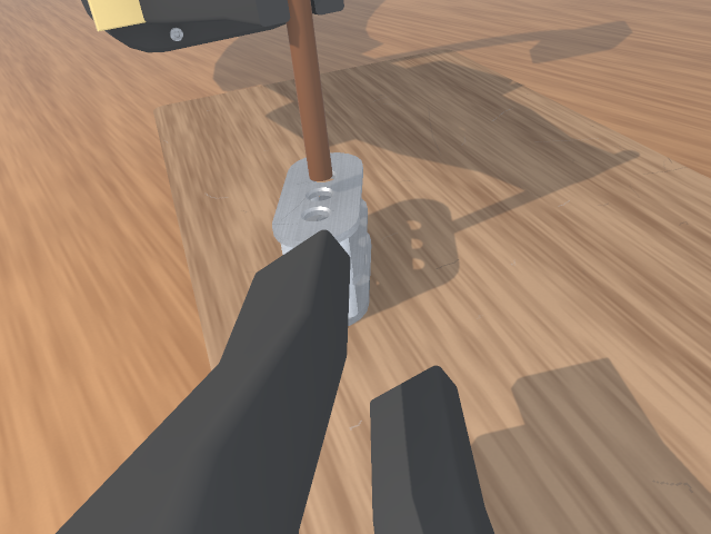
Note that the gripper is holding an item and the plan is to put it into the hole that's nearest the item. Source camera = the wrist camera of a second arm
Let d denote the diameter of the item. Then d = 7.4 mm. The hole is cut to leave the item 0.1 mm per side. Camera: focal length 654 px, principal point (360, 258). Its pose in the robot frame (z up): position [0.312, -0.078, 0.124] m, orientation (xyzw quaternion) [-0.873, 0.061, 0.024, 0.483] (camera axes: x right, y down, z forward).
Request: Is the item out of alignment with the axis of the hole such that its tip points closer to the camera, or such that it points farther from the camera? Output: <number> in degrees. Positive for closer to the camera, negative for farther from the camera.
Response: -1
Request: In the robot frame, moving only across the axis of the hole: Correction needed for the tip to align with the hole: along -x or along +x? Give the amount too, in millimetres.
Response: 1.1 mm -x
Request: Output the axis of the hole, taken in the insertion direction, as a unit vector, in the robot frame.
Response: [0.00, 0.00, -1.00]
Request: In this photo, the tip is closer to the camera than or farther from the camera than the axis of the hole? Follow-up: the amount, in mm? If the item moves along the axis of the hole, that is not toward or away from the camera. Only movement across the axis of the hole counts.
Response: 0.5 mm farther
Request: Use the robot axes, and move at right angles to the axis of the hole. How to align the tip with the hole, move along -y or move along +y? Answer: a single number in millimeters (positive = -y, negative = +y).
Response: 0.5
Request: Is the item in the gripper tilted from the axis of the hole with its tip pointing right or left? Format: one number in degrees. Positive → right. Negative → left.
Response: 0
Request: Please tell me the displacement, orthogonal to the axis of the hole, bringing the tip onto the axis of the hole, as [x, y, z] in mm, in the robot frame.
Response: [-1.1, -0.5, 0.0]
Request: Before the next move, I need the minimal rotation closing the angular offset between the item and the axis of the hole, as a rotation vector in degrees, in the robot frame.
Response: [-1, 0, 0]
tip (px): (321, 176)
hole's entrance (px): (320, 194)
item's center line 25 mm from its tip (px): (310, 98)
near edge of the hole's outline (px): (320, 199)
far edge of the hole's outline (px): (319, 188)
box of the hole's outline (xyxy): [308, 188, 332, 199]
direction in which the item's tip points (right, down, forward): [0.09, 0.83, 0.55]
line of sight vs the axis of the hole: 64 deg
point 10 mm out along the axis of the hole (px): (315, 165)
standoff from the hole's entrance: 5.9 mm
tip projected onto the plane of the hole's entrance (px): (323, 192)
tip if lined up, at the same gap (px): (317, 177)
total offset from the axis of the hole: 1.3 mm
